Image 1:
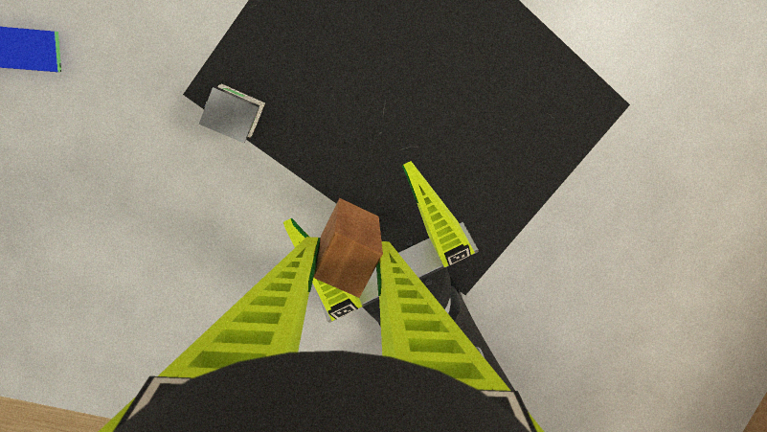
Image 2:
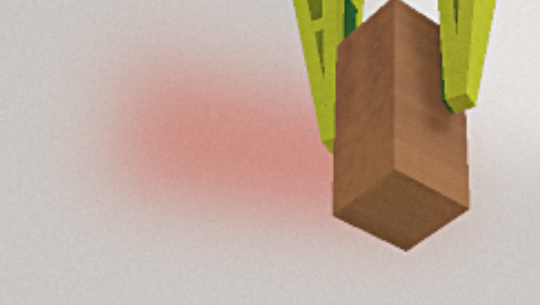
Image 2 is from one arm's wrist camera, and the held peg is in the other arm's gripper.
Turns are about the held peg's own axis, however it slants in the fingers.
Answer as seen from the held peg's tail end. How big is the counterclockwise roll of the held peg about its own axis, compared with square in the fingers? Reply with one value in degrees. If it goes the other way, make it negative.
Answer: -22
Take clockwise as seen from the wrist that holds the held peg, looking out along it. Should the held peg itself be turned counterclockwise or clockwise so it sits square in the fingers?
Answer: counterclockwise
